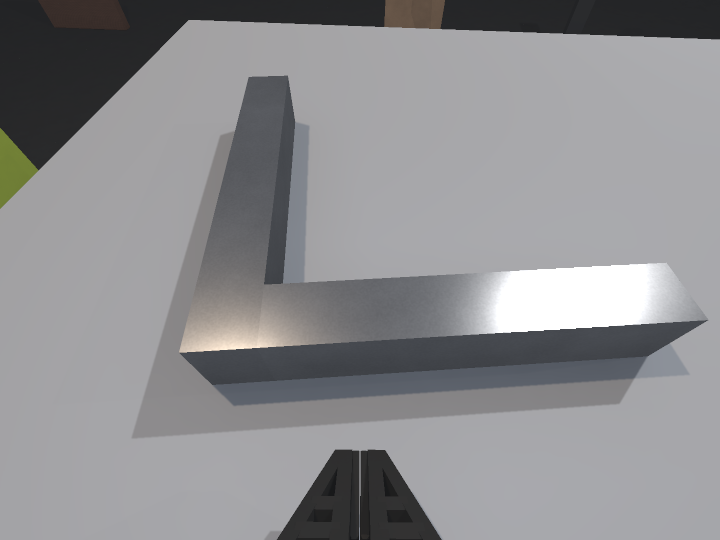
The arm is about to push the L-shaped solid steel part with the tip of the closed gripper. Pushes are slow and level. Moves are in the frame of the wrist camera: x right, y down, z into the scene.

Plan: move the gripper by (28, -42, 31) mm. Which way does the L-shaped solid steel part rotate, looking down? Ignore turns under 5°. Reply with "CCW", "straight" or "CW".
CCW
